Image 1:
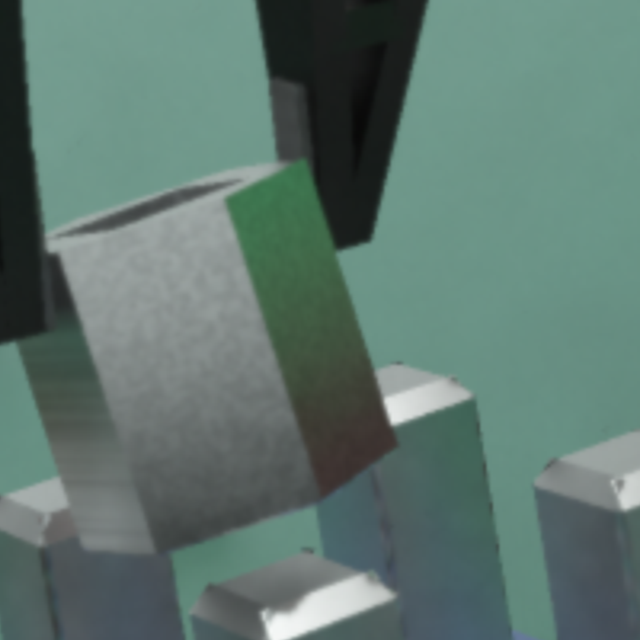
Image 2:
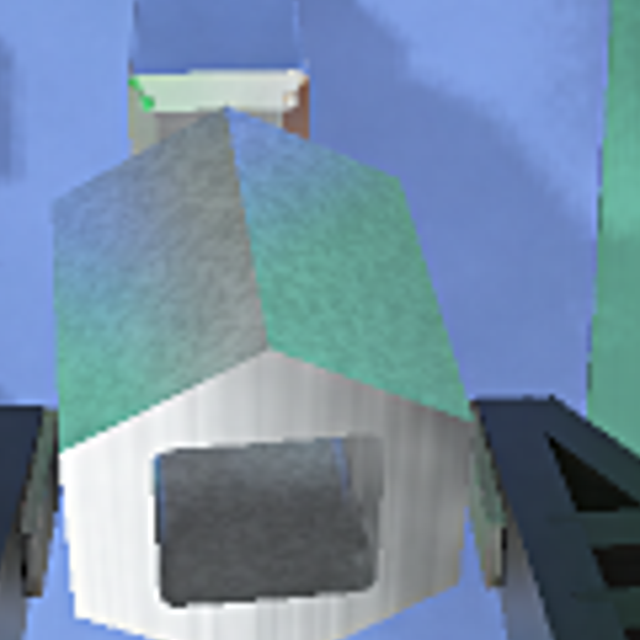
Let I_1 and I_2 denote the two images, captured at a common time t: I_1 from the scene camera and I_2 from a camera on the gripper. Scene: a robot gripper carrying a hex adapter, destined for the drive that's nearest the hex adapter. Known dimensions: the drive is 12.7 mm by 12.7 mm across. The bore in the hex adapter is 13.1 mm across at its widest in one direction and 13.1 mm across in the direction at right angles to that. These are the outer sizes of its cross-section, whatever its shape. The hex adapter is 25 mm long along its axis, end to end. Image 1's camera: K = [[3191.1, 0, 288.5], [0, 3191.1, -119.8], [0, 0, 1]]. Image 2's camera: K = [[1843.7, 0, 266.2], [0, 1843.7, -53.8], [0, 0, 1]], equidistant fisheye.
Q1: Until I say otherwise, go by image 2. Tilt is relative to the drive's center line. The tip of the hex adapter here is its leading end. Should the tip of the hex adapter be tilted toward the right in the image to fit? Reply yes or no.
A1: yes

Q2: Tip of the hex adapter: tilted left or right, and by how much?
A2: Left by 3.9°

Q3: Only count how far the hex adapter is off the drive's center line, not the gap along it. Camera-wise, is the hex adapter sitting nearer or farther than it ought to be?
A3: farther

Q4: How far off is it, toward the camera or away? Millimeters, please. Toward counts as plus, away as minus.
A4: -5.1 mm

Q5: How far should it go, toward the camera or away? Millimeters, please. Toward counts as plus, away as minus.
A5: +5.1 mm

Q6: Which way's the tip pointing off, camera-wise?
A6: Toward the camera.

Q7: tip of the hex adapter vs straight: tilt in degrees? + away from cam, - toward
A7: -10.4°
